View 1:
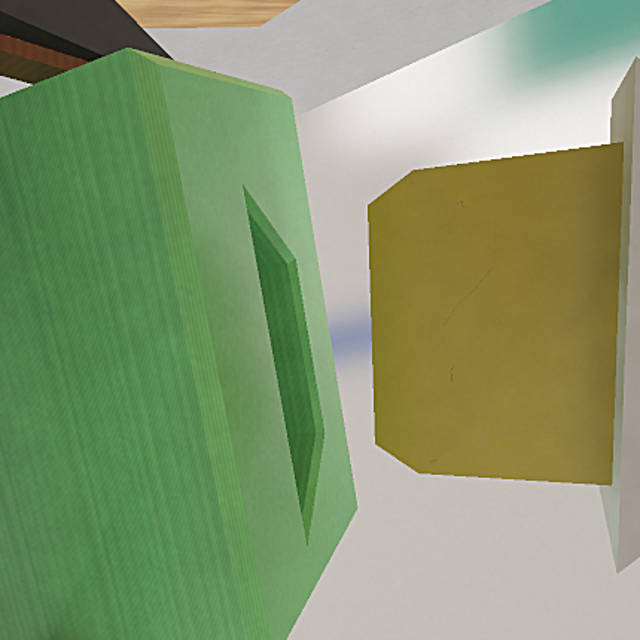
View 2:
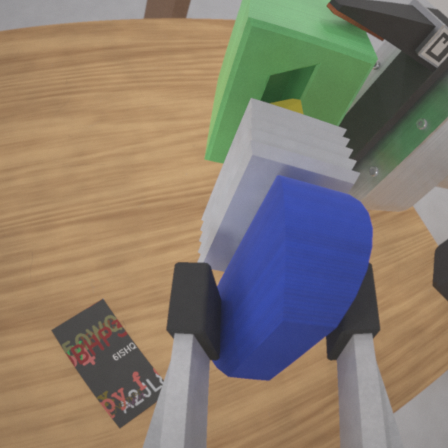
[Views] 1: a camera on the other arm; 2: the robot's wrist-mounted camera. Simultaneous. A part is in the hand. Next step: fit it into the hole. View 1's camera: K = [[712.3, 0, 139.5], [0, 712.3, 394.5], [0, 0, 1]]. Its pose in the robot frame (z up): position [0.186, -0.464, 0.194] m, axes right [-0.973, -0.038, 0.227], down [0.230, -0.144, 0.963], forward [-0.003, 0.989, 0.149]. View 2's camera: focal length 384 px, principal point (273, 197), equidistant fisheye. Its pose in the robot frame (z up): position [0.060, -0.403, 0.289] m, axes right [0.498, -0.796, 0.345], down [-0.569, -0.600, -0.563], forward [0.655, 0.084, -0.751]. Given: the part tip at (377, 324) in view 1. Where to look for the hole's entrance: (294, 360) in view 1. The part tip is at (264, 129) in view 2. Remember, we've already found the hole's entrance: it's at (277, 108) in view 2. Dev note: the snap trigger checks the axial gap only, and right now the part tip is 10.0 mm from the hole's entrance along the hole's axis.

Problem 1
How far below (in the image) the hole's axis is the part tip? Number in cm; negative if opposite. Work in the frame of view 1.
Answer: -0.3

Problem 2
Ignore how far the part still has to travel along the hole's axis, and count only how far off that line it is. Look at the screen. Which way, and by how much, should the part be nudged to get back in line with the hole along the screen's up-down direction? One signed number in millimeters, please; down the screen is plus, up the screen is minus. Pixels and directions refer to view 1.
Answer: +3 mm
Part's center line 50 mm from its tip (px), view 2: (269, 250)
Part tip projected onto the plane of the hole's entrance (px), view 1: (299, 334)
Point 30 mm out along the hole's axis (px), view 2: (279, 169)
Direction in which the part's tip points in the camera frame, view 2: [-0.04, -0.71, 0.70]

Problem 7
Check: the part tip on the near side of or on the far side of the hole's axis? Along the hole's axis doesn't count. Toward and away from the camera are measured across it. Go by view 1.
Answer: Far side

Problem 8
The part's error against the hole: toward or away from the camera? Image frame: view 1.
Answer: Away
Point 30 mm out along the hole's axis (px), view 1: (566, 330)
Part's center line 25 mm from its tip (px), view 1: (618, 315)
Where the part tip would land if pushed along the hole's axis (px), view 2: (264, 111)

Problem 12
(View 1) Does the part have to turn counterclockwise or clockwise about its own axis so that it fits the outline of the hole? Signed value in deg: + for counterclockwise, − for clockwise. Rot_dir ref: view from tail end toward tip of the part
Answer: 3.6
